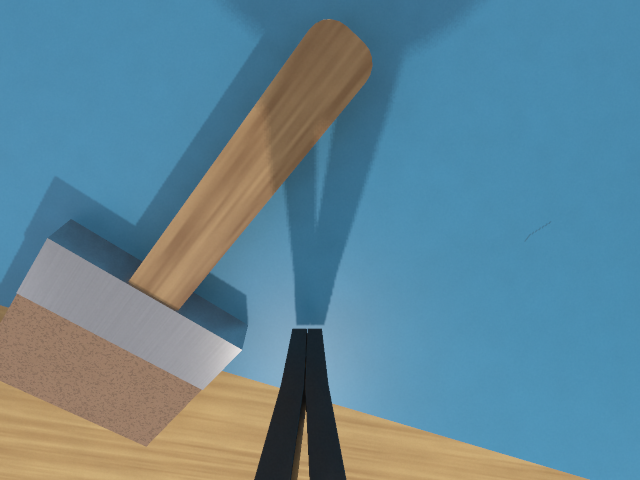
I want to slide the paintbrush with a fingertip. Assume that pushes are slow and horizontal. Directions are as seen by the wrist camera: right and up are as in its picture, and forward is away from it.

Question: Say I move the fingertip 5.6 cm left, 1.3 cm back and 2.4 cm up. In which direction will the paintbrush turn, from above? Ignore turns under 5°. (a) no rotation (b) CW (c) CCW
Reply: c

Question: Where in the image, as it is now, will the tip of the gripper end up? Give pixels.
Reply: (134, 278)

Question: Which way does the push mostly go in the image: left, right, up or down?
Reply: left

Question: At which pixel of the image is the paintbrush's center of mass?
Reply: (147, 302)

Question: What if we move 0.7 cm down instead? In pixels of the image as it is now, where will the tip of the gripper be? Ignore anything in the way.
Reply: (307, 362)

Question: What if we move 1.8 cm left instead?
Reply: (258, 343)

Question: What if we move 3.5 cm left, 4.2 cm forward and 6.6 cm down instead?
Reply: (235, 462)

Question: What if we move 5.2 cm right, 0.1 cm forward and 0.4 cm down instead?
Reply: (450, 352)
